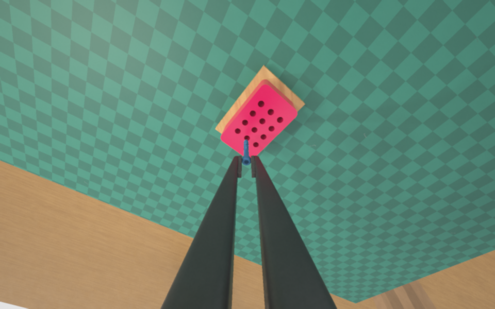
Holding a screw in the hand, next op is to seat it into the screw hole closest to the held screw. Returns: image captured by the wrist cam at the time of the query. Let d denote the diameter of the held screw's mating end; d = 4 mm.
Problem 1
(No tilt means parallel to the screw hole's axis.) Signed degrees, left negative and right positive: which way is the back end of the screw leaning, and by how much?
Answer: +5°
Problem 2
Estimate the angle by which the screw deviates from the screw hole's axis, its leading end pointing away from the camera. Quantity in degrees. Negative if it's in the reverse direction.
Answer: 1
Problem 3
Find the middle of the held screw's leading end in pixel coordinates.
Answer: (246, 141)
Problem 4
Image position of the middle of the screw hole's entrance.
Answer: (247, 138)
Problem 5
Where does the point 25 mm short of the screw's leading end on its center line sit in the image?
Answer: (246, 158)
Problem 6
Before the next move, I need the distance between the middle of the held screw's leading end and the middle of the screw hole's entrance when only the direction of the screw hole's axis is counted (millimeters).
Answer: 8.4 mm
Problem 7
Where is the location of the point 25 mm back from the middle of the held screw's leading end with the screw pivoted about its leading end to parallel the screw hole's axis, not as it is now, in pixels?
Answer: (243, 158)
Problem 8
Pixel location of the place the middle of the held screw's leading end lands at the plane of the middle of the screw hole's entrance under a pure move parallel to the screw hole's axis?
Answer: (246, 137)
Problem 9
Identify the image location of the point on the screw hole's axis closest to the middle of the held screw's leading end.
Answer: (246, 142)
